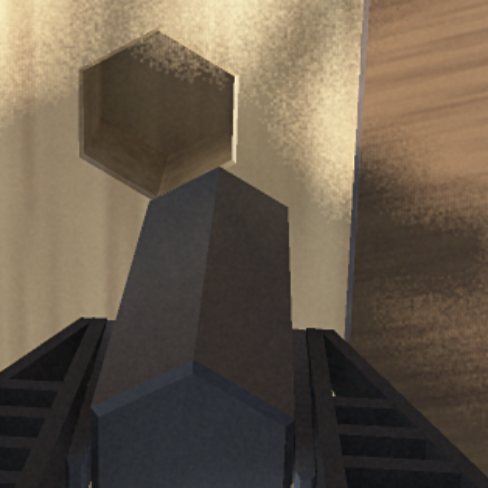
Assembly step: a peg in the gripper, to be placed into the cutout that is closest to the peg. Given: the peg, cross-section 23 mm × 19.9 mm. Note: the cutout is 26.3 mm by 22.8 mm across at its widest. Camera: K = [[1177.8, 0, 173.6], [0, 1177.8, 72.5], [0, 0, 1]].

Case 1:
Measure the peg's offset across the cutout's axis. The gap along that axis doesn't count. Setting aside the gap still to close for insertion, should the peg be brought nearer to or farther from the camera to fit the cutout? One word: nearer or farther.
nearer
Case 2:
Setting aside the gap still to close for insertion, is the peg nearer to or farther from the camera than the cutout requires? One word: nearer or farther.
farther
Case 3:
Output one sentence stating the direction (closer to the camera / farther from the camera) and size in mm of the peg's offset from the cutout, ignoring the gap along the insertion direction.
The peg is 13.0 mm farther from the camera.
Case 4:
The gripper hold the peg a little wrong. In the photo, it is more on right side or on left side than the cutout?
Right side
